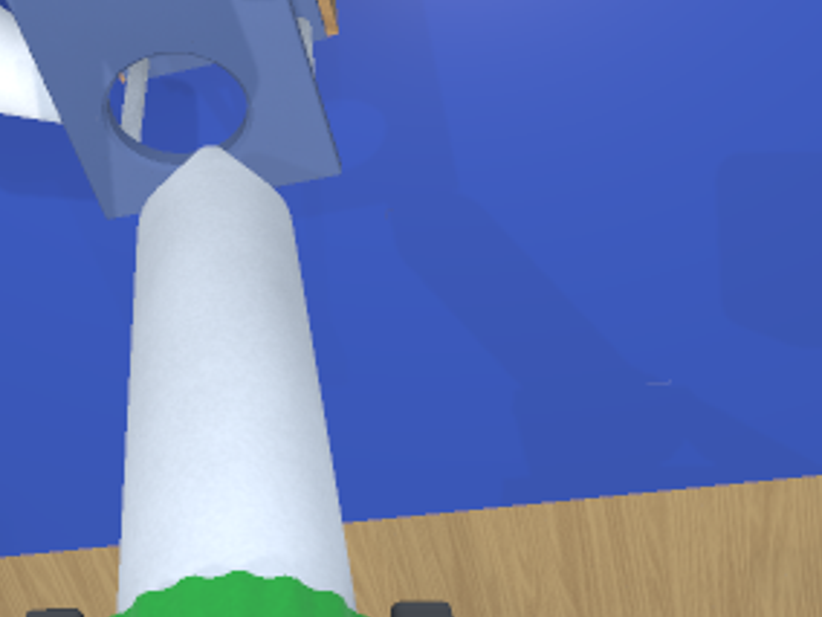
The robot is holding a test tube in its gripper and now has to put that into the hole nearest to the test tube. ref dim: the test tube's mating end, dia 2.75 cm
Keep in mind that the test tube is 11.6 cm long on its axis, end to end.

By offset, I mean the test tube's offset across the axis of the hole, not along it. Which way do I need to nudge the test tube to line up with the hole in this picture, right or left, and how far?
Left, 7 mm
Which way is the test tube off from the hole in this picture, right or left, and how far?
Right, 7 mm
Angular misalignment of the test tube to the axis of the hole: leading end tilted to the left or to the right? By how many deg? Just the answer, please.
2° left
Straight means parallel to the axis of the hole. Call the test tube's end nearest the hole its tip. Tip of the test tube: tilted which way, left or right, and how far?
2° to the left
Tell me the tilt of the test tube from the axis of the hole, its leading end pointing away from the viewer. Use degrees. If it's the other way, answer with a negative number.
10
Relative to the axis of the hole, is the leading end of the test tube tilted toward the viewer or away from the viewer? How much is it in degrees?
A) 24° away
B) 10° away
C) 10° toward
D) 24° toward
B
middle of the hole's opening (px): [176, 114]
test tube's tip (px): [211, 160]
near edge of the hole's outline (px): [179, 56]
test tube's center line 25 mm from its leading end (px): [215, 234]
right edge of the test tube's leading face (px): [228, 161]
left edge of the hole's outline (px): [106, 109]
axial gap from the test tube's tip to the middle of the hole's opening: 15 mm
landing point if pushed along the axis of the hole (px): [212, 112]
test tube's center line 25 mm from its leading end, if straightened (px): [207, 252]
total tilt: 10°
